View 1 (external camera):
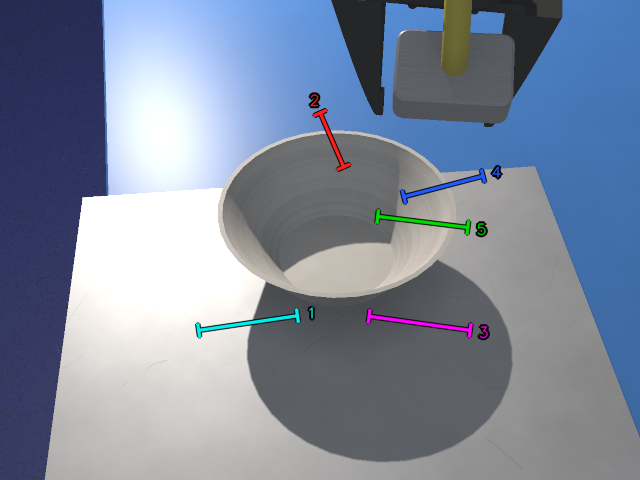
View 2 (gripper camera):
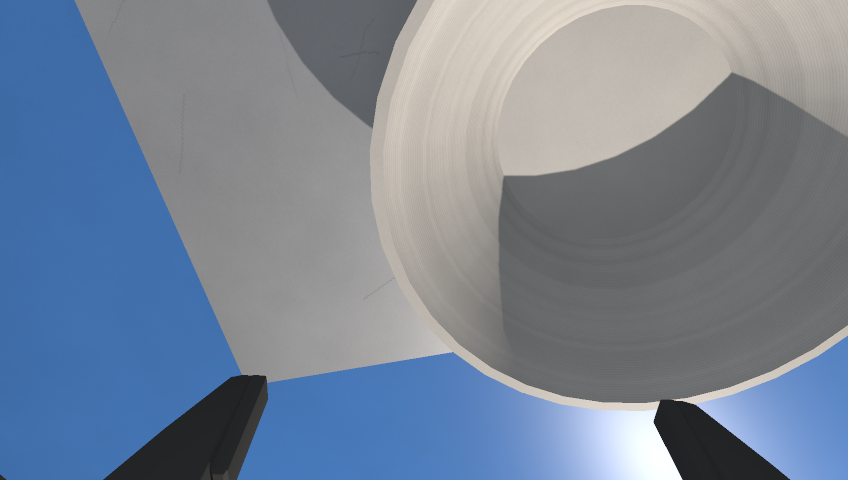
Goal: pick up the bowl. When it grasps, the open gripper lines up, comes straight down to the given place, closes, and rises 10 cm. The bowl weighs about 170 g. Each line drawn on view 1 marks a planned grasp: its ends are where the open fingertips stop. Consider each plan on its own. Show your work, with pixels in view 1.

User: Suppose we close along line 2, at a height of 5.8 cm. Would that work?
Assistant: Open fingertips: (320, 112) and (343, 166)
Way in: clear.
Between the pads: nothing. They close 0.3 cm short of it.
Answer: No

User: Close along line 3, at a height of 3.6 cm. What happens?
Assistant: Open fingertips: (369, 316) and (470, 330)
Way in: a finger hits the bowl at (363, 294).
Answer: A finger hits the bowl on the way in.
